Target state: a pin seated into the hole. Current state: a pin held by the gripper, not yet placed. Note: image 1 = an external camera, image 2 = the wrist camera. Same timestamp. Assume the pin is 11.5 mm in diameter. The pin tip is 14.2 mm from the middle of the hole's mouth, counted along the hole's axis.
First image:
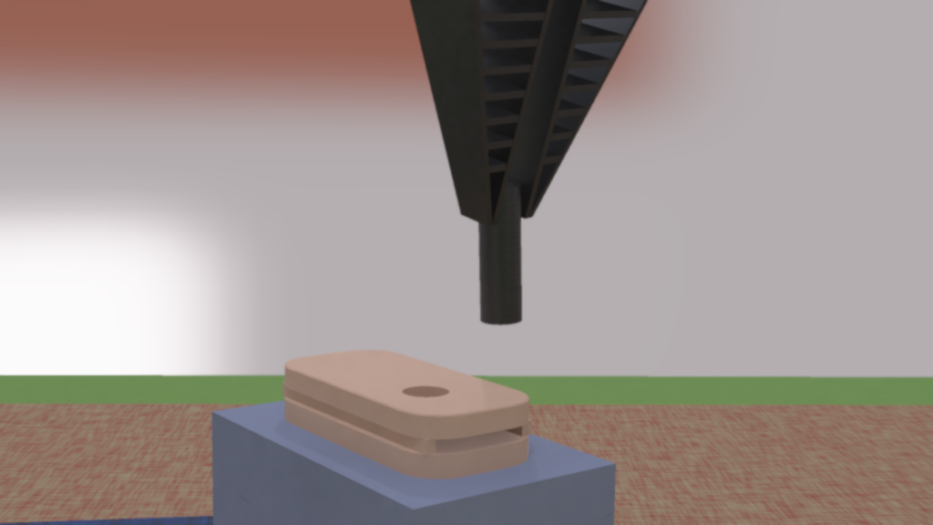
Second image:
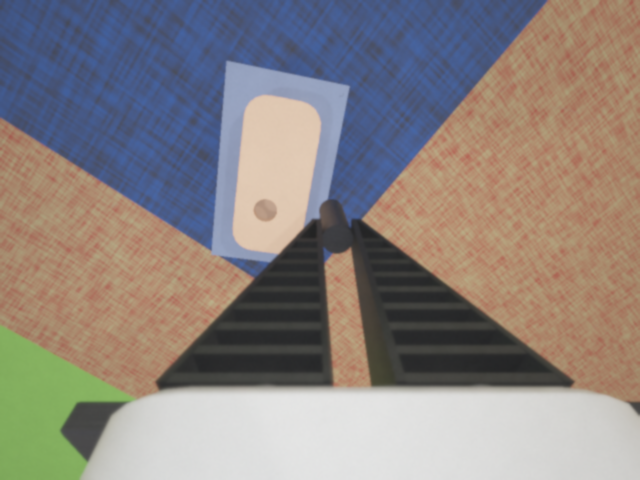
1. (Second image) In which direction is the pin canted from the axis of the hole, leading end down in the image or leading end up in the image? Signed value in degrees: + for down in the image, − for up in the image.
-1
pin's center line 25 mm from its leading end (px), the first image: [499, 229]
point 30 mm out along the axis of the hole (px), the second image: [261, 229]
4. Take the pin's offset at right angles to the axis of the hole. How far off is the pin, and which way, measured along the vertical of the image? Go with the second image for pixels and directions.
3.1 mm toward the top
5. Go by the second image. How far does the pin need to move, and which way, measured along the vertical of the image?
3.1 mm toward the bottom
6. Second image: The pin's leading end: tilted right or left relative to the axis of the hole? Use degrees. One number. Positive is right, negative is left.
4
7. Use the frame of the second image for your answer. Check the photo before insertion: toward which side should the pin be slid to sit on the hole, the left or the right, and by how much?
The left, 31.8 mm
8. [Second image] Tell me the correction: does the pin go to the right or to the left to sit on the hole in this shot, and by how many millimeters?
To the left, 31.8 millimeters
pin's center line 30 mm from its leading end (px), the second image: [336, 232]
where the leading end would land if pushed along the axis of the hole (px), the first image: [500, 370]
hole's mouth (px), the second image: [265, 210]
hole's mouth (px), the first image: [425, 391]
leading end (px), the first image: [501, 319]
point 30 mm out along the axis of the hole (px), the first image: [427, 274]
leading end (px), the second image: [331, 210]
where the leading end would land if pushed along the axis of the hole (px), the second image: [327, 203]
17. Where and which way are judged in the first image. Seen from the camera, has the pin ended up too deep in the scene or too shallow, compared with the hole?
Too deep
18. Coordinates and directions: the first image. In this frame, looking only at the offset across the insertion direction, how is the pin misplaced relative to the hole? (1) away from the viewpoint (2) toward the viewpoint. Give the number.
1
